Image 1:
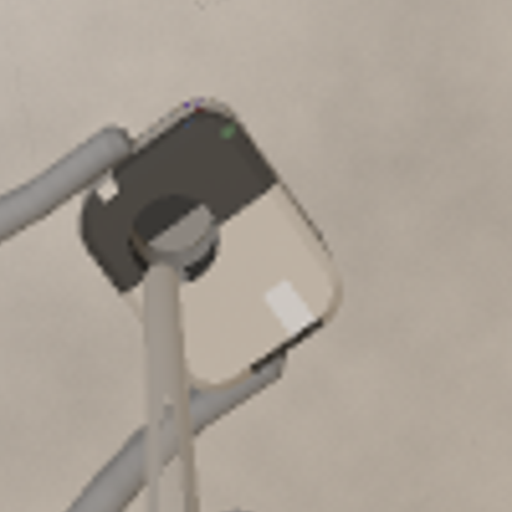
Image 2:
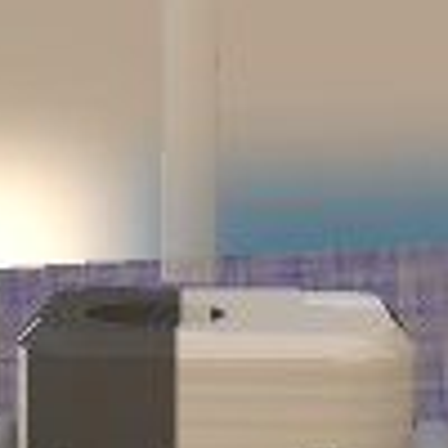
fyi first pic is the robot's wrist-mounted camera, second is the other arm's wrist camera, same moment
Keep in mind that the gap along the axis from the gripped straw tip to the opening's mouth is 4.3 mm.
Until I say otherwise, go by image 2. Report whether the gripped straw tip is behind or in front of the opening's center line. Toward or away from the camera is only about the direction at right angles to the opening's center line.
In front

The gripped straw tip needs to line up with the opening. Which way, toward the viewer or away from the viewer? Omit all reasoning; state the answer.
Away
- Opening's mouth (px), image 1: (174, 240)
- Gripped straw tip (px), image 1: (161, 280)
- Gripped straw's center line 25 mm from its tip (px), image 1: (162, 314)
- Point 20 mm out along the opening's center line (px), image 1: (176, 264)
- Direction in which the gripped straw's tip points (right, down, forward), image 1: [0.02, -0.28, 0.96]
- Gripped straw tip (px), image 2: (188, 278)
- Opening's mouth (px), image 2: (155, 313)
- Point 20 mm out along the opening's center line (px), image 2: (157, 113)
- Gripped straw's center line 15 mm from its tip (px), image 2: (190, 124)
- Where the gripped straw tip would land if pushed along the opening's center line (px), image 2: (188, 322)
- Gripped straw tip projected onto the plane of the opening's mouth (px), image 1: (161, 275)
